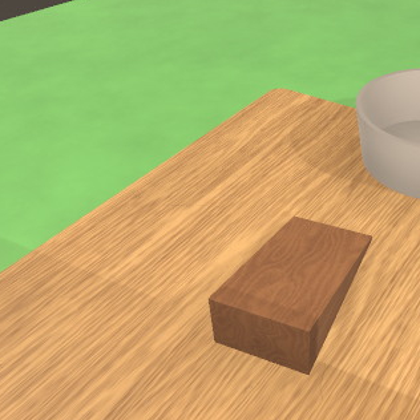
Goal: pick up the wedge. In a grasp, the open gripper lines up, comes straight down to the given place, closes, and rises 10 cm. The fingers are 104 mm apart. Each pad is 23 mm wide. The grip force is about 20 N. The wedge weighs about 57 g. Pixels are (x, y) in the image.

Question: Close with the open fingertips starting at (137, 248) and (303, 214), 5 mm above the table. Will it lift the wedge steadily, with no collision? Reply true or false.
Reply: false
